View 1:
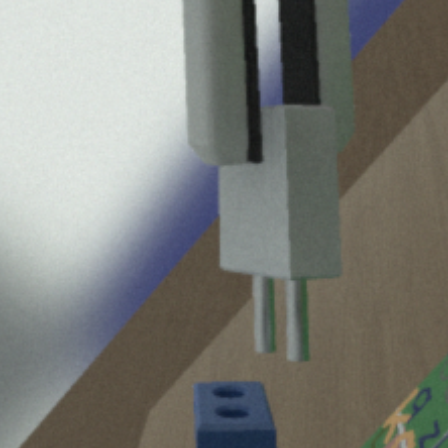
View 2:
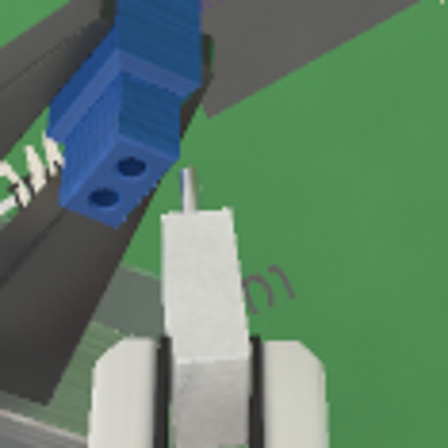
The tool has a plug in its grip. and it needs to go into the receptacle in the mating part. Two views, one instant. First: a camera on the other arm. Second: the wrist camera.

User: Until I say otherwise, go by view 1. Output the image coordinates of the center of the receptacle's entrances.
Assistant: (231, 401)
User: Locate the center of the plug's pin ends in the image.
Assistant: (281, 355)
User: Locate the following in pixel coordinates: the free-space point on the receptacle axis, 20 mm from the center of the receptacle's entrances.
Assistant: (221, 172)
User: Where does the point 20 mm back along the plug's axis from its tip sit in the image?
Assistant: (275, 138)
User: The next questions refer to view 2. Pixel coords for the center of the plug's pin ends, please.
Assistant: (189, 194)
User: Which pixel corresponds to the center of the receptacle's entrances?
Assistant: (117, 185)
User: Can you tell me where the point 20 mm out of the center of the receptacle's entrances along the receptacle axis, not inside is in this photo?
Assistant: (106, 371)
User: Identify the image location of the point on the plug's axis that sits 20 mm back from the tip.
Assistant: (209, 373)
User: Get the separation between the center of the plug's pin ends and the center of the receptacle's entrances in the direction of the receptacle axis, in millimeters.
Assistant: 2.4 mm
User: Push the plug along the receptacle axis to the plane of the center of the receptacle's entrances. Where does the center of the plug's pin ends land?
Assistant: (189, 174)
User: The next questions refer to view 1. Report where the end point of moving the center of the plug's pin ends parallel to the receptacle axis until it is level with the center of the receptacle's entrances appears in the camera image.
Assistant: (283, 382)
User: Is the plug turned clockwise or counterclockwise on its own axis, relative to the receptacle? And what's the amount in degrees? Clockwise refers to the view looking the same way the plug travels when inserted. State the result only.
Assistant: counterclockwise, 32°
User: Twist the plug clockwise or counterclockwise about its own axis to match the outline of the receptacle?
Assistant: clockwise
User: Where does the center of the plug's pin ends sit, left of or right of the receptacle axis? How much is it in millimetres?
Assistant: right, 4.8 mm
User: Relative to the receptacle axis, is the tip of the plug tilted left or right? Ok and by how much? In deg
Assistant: left, 1°
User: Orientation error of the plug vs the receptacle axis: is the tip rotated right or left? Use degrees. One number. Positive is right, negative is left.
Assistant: -1
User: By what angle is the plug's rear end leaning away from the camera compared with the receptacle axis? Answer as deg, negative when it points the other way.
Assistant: 6
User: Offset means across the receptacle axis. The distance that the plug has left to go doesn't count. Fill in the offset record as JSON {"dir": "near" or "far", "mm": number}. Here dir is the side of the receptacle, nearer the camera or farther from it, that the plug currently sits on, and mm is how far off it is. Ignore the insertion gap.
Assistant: {"dir": "far", "mm": 5.2}
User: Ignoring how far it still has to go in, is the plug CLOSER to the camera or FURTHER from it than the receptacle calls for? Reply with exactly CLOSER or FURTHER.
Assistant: FURTHER
